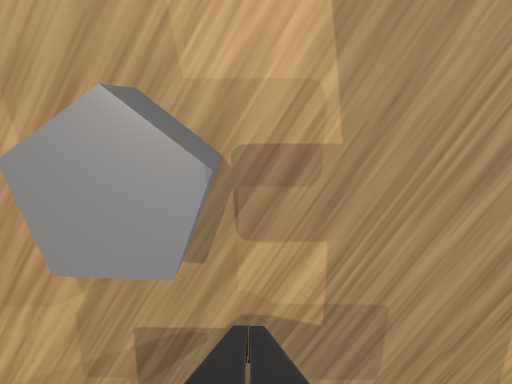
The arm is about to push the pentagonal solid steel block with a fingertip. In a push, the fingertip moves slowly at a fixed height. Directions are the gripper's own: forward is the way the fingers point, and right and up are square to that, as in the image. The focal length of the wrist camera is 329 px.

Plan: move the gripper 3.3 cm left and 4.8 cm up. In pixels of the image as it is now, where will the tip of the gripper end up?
(154, 208)

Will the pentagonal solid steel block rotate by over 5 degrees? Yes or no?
No

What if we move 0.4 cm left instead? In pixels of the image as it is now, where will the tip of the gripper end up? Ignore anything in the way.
(237, 329)

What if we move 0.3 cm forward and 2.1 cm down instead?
(247, 368)
